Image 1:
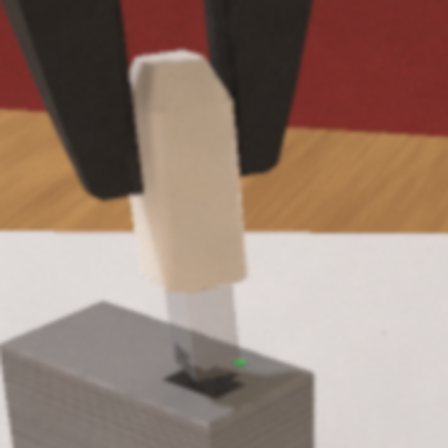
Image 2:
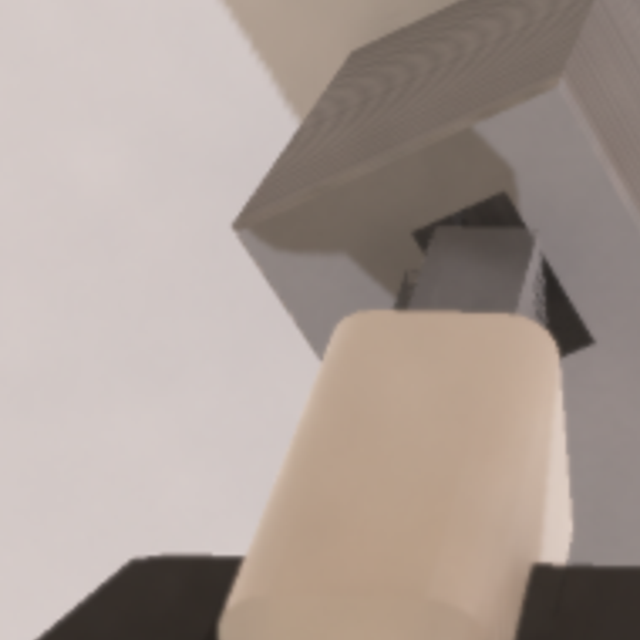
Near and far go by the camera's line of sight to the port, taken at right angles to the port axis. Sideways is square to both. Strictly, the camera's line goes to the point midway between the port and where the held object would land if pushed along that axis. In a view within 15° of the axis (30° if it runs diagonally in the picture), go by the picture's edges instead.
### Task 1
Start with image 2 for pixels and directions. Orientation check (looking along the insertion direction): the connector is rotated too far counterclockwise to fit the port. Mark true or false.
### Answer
False

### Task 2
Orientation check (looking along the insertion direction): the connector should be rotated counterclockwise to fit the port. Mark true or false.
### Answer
True

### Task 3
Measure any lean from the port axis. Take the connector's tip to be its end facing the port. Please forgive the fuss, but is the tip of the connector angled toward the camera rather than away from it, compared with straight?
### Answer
Yes

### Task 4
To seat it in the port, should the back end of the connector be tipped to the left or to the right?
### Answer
left

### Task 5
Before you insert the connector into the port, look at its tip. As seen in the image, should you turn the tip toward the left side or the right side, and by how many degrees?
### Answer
The right side, 3 degrees

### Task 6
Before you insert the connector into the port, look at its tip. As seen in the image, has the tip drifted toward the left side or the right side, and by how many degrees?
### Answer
The left side, 3 degrees
